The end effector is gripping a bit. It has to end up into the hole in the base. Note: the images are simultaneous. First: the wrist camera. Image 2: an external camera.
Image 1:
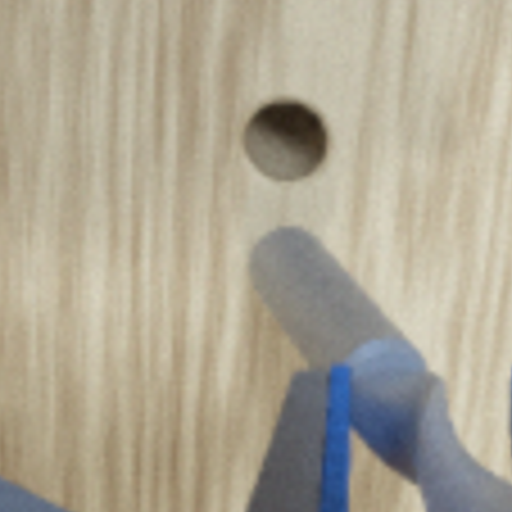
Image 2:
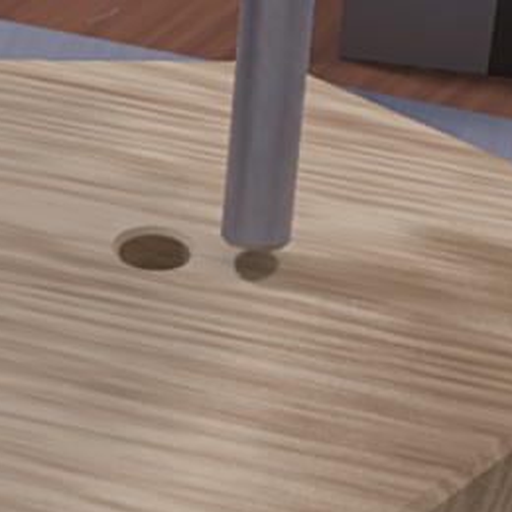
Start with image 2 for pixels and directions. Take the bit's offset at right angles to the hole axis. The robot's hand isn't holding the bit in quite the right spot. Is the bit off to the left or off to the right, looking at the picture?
It's off to the right.
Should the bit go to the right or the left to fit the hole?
It should go to the left.
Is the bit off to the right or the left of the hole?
It's off to the right.
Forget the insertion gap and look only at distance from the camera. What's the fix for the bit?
Move it away from the camera.
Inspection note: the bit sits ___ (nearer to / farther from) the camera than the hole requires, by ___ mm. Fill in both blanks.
Nearer to, 1.9 mm
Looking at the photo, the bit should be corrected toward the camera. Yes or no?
No
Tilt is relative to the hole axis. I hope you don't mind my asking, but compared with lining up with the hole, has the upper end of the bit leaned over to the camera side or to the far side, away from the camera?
Far side
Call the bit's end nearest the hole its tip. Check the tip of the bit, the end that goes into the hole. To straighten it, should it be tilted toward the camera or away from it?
Away from it
